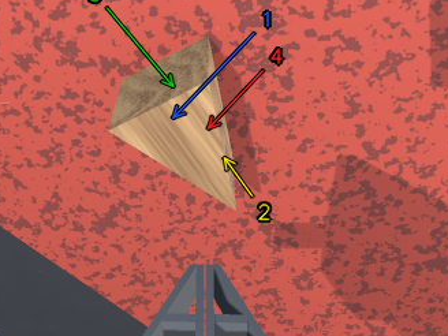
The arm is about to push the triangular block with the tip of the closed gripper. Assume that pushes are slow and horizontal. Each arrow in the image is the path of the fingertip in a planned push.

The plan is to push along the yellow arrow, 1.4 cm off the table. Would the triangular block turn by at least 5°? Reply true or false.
false

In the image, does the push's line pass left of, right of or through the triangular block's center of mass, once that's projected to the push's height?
Through it

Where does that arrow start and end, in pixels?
From (252, 196) to (224, 158)
